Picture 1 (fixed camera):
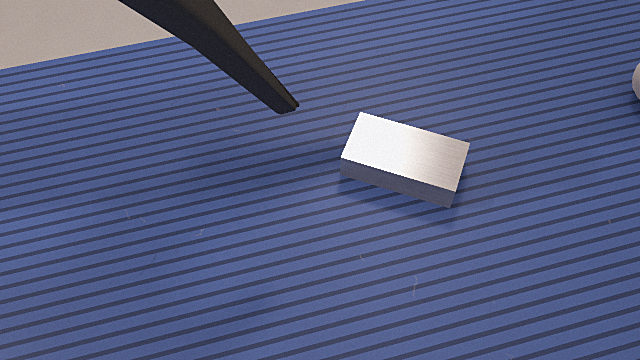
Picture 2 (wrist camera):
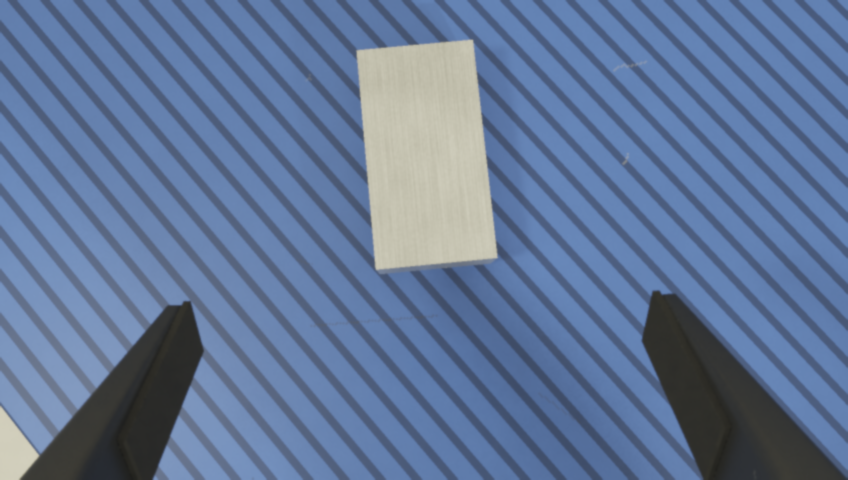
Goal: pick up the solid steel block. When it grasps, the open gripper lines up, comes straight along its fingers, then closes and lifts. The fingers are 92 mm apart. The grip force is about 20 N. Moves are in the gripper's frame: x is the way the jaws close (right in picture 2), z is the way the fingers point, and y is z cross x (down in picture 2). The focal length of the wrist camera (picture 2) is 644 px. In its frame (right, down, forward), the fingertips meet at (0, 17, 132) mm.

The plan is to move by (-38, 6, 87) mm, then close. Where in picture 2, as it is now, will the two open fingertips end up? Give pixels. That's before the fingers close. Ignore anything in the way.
(160, 167) and (445, 161)

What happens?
A finger hits the solid steel block on the way in.

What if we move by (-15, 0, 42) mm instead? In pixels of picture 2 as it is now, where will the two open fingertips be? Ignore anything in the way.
(187, 221) and (540, 213)

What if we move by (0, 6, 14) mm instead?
(220, 306) and (622, 297)
